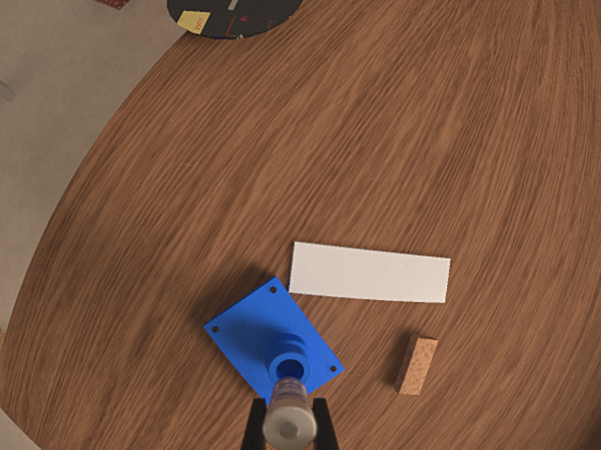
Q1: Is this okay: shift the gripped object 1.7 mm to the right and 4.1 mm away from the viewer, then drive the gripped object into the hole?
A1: No. Swing the gripped object's back end 15.9° away from the viewer, pivoting on its tip. Then make that move, and slide it straight in.
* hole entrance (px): (290, 371)
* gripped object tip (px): (289, 391)
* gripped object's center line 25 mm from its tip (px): (289, 406)
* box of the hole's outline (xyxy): [275, 359, 304, 383]
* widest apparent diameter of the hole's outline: 28 px
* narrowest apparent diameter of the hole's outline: 25 px
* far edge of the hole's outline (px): (291, 383)
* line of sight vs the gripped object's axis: 12.7°
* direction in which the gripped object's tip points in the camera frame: [-0.01, 0.34, 0.94]
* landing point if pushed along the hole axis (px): (285, 365)
